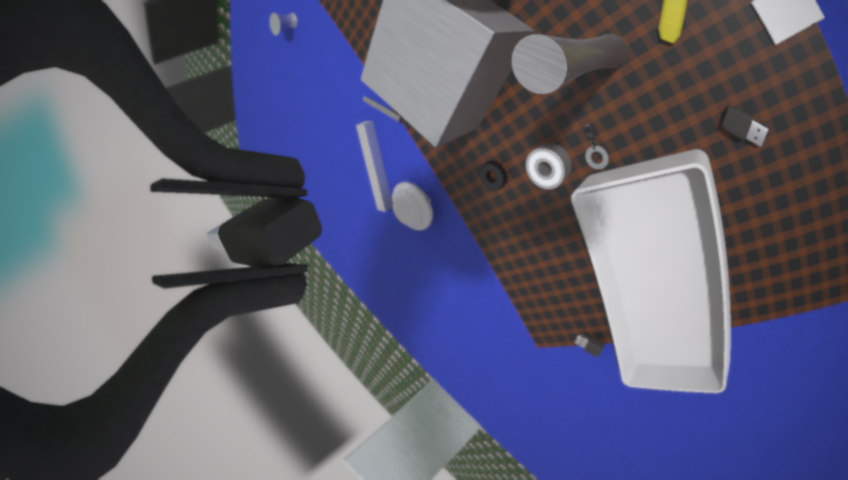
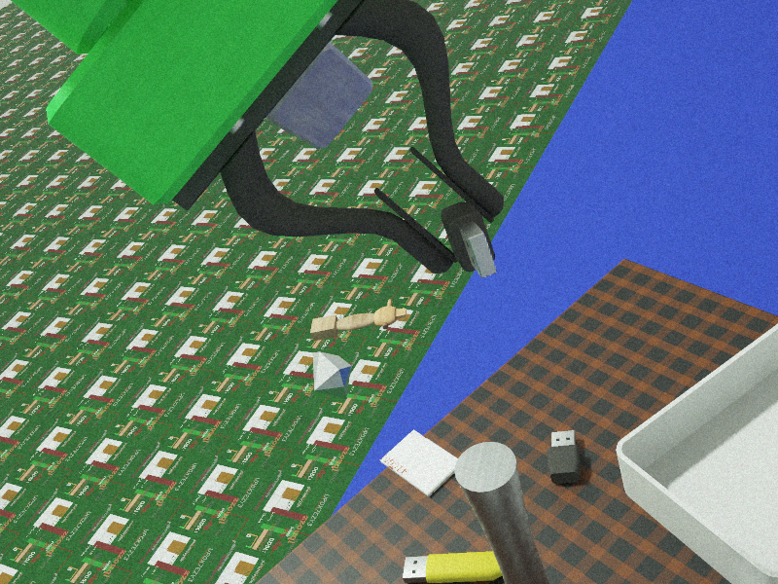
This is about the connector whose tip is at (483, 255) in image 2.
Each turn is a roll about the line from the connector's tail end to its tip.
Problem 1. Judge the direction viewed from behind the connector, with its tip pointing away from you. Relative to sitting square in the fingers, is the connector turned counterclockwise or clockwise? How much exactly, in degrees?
27.9° counterclockwise

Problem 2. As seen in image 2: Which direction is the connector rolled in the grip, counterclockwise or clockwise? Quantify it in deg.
27.9° clockwise

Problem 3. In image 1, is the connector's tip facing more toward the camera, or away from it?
Away
